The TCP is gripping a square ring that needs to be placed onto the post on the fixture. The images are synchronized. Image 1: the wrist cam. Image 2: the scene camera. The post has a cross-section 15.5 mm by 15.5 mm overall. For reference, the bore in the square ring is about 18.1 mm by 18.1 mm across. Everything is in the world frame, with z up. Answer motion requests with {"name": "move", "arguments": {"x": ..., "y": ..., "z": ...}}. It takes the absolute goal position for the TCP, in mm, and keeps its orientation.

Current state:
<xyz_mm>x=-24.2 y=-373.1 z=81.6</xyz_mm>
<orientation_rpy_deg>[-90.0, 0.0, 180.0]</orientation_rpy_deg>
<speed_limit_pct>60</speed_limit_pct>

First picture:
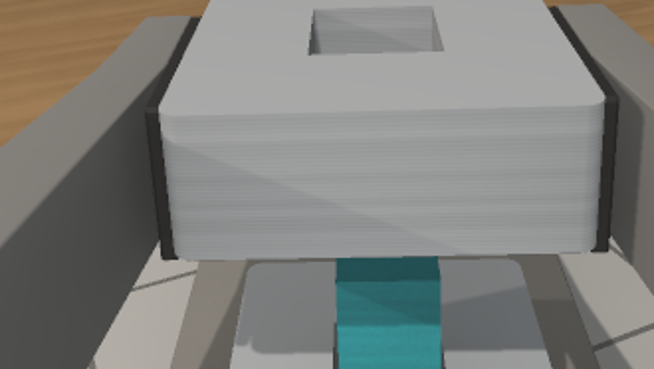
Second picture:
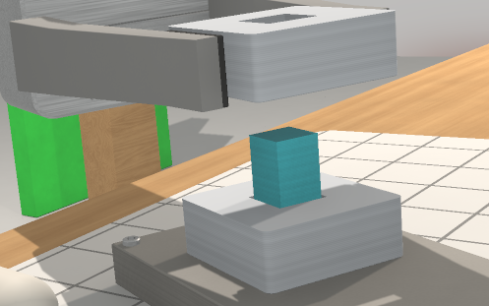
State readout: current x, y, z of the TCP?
x=-24.2 y=-373.1 z=81.6
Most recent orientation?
[-90.0, 0.0, 180.0]
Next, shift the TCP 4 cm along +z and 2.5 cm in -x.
{"name": "move", "arguments": {"x": -49.2, "y": -373.1, "z": 121.6}}
